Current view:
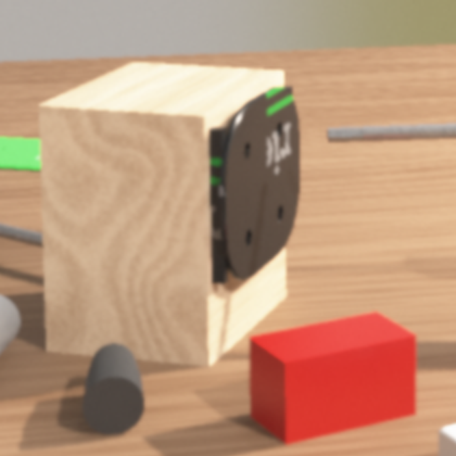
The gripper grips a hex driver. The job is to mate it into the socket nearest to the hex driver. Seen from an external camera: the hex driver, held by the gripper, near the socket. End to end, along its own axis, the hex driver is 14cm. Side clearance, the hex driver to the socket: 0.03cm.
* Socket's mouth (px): (279, 129)
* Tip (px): (327, 135)
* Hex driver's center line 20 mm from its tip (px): (399, 133)
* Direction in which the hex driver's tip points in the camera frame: [-1.00, 0.03, -0.06]
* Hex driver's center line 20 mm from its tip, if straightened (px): (396, 139)
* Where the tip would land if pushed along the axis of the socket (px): (277, 132)

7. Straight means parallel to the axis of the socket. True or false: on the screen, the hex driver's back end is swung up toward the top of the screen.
True

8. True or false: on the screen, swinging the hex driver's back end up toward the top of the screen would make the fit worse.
True

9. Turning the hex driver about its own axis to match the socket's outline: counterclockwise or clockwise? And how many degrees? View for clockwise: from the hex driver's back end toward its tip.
Unclear from this view: probably between 42° clockwise and 13° counterclockwise. A closer look or another angle would help.

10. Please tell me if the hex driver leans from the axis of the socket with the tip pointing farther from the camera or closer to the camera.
Closer

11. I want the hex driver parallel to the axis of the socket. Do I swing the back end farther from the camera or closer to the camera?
Closer

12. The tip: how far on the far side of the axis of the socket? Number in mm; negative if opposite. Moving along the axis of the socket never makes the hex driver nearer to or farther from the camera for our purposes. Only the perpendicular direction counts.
-2
